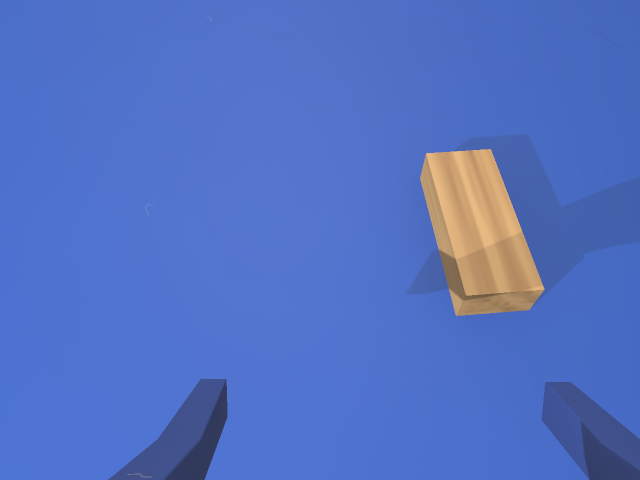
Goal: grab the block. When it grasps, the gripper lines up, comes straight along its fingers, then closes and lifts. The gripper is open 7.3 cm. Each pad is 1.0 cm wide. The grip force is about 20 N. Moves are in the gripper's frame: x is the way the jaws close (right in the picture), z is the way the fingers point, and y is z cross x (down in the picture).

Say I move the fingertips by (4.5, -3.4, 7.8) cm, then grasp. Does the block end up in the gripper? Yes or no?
Yes

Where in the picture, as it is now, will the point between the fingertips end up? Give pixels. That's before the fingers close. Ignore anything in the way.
(486, 210)

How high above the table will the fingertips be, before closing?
1.0 cm

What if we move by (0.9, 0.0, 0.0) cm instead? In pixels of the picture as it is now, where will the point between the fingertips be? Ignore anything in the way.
(422, 400)

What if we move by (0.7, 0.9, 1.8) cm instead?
(402, 398)
